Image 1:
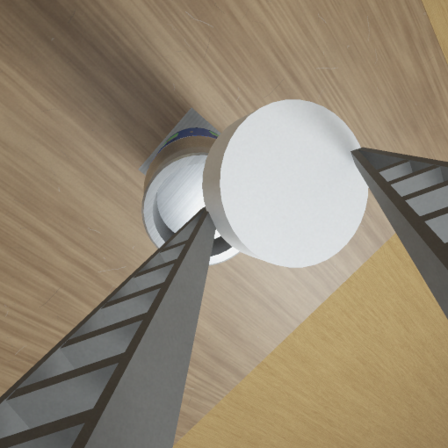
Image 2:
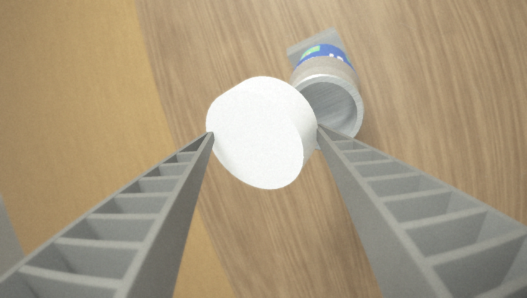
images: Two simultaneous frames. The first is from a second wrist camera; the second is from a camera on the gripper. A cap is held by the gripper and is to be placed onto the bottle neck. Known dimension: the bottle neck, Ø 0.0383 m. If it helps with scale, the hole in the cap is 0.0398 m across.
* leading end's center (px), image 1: (274, 185)
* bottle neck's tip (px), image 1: (203, 211)
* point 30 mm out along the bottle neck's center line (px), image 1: (206, 239)
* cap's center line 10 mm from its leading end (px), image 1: (288, 184)
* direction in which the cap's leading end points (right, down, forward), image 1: [-0.44, -0.02, 0.90]
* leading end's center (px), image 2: (270, 124)
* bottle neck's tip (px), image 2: (324, 114)
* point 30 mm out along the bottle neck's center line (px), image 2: (323, 142)
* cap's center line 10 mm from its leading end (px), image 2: (259, 135)
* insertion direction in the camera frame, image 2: [0.20, -0.45, 0.87]
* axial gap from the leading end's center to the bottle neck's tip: 11 mm
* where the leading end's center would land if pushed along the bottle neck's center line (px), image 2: (274, 116)
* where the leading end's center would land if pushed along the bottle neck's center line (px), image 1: (267, 179)

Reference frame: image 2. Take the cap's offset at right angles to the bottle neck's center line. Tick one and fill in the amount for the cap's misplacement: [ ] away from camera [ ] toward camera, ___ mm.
Away from camera, 7 mm

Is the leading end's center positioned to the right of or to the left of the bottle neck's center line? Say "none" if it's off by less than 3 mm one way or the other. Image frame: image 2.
left

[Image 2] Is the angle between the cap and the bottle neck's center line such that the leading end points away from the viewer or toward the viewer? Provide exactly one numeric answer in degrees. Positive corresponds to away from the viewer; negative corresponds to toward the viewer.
-10

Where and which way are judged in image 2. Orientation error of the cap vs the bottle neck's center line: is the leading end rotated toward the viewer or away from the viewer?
toward

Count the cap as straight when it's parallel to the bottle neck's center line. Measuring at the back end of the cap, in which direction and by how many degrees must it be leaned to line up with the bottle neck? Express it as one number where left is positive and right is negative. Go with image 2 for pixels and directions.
-15°

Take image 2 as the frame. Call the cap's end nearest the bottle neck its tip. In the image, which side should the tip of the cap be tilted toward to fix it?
Left
